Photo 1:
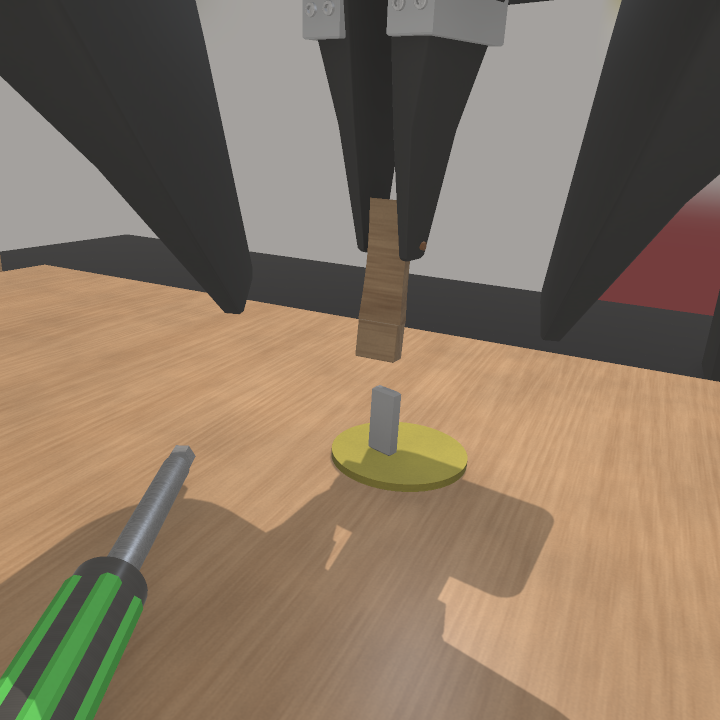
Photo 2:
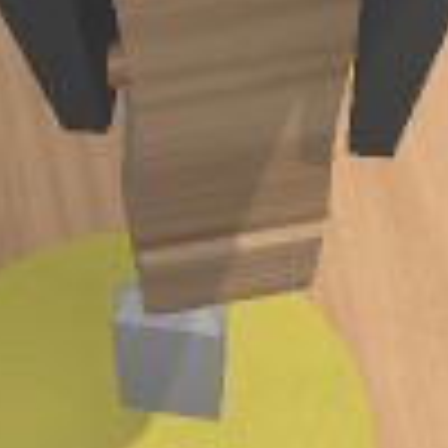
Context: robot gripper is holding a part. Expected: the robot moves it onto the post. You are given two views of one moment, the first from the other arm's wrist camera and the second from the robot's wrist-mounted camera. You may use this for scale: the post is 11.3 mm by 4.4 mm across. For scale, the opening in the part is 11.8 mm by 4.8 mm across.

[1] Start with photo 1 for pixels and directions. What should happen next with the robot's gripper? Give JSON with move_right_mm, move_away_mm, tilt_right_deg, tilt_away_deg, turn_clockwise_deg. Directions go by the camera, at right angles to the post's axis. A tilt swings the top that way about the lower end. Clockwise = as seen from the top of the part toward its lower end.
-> {"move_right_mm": 4.3, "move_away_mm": -3.1, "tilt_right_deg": -2, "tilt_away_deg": -5, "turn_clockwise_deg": 19}

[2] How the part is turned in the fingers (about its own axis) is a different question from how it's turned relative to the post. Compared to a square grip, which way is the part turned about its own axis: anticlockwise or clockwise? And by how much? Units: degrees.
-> Anticlockwise, 17 degrees

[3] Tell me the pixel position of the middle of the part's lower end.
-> [378, 357]

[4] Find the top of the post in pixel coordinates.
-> [386, 388]

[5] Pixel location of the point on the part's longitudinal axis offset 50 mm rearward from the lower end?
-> [391, 227]

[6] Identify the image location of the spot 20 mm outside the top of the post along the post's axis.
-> [390, 340]

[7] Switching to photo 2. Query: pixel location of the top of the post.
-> [167, 304]

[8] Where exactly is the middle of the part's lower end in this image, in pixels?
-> [220, 258]

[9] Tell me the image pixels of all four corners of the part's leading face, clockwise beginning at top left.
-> [127, 228], [293, 199], [314, 289], [144, 319]

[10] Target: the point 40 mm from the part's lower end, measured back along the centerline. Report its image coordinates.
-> [232, 72]

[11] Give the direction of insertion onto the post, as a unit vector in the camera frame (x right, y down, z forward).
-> [0.03, 0.44, 0.90]

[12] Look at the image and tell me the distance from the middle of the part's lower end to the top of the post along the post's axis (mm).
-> 11.7 mm

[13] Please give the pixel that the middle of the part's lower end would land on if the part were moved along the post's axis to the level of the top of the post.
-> [219, 308]

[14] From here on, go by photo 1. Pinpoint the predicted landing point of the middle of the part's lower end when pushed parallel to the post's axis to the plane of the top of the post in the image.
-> [376, 385]
